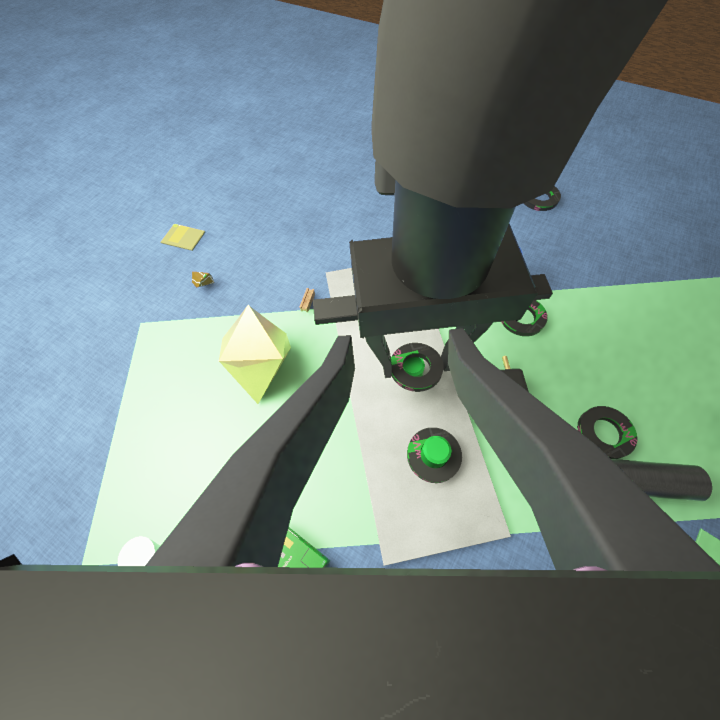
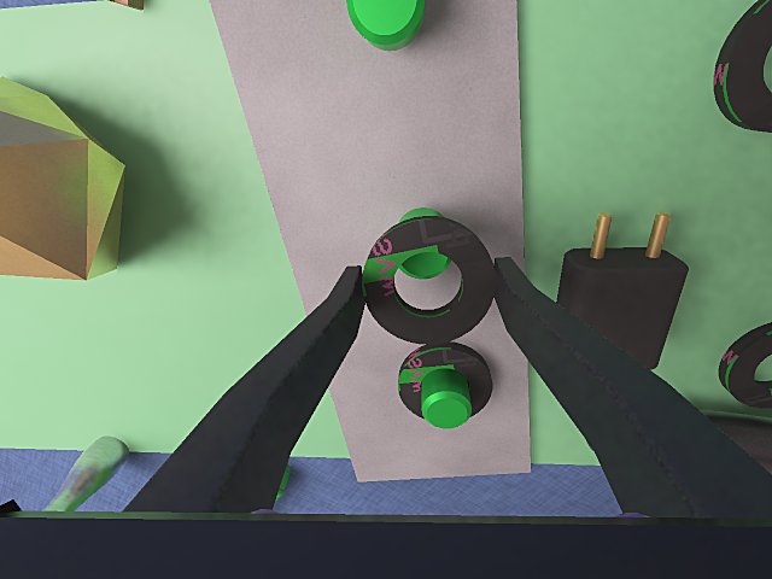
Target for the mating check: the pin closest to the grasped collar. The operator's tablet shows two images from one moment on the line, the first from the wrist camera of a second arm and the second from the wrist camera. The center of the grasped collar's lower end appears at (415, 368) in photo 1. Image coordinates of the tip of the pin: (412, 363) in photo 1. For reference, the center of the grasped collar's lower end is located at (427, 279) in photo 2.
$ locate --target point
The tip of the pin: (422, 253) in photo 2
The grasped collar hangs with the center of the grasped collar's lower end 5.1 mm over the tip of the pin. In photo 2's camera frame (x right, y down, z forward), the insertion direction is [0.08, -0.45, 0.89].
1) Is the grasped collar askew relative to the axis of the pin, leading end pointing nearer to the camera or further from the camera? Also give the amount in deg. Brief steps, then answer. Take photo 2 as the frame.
If it were straight, the grasped collar would be seen about 25° from end-on
It's seen about 20° from end-on
Its tail end leans 25 - 20 = 5° nearer to the camera, so its leading end points further from the camera
Answer: 5 deg further
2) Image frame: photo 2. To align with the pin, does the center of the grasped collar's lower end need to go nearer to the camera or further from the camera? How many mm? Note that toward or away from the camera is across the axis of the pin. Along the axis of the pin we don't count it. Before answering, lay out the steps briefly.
Photo 2: leading end at (427, 279), pin at (422, 253)
Photo 1: leading end at (415, 368), pin at (412, 363)
Let g be the gap along the axis, d the offset away from photo 2's camera, and s the offset to the right in photo 2
s ≈ 1.2 mm
In photo 2 it looks 8.2 mm out along the axis: 0.37 g + 0.93 d - 0.01 s = 8.2
In photo 1 it looks -3.2 mm out along the axis: 0.45 g - 0.85 d + 0.28 s = -3.2
Solving: g = 5.0 mm, d = 6.8 mm
Answer: 6.8 mm nearer
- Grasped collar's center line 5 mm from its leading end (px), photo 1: (416, 365)
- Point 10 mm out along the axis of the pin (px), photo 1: (413, 358)
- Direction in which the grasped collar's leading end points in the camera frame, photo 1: [0.04, 0.54, 0.84]
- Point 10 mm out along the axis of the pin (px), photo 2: (423, 265)
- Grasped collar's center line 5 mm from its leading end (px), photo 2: (427, 284)
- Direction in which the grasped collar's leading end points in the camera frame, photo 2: [0.08, -0.36, 0.93]
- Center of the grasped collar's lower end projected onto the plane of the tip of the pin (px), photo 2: (427, 272)
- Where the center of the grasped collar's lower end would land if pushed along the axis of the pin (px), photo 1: (415, 371)
